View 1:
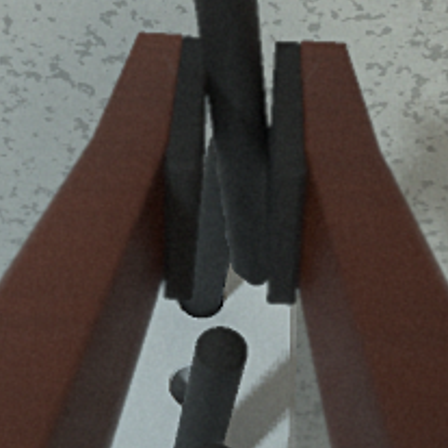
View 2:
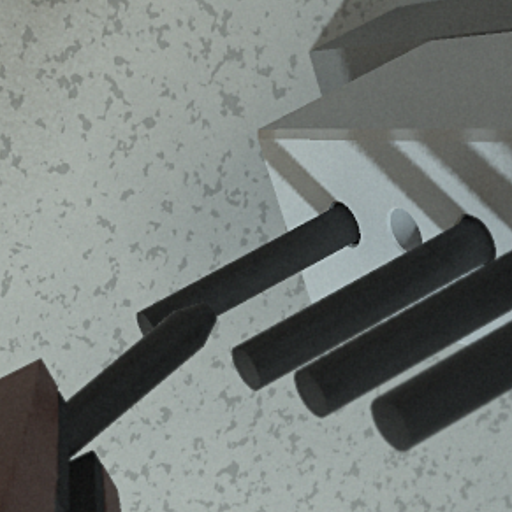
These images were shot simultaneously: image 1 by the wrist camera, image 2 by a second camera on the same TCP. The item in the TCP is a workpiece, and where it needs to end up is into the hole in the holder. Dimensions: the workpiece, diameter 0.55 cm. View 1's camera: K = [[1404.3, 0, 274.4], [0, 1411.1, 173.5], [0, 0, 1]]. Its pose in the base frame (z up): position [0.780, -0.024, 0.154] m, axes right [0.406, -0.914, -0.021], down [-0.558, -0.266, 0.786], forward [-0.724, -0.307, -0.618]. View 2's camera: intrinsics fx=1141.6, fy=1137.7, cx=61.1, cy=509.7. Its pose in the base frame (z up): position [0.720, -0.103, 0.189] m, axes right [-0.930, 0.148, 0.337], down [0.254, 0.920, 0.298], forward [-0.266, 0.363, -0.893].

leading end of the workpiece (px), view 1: (257, 275)
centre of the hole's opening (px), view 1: (195, 385)
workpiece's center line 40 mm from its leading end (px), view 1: (228, 19)
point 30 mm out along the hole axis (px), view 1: (225, 251)
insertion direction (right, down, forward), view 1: [-0.15, 0.61, 0.78]
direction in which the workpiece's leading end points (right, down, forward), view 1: [0.05, 0.62, 0.78]
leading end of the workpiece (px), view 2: (209, 311)
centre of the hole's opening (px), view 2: (404, 232)
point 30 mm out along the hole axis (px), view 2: (203, 342)
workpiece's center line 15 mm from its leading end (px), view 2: (113, 391)
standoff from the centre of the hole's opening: 28.7 mm
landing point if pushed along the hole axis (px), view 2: (405, 205)
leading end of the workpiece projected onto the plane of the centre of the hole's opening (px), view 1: (224, 401)
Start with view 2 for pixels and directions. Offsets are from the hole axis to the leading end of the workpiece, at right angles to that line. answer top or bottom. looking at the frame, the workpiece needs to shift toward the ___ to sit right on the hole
bottom
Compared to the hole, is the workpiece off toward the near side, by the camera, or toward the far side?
Toward the near side, 3.1 mm.
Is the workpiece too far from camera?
No
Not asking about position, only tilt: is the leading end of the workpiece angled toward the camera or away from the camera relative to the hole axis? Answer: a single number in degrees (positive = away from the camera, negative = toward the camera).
-4
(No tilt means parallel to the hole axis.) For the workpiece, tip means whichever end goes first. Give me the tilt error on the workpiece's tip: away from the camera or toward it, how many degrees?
Toward the camera, 4°
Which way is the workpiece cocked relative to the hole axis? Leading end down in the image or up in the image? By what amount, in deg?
up, 11°
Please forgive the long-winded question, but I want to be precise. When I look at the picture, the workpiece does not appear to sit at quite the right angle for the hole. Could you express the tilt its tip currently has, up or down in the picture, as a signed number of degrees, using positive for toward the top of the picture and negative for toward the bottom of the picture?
+11°
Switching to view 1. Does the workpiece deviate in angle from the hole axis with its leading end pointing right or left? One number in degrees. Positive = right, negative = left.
12
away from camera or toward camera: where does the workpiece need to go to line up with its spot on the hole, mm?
away from camera, 1.3 mm
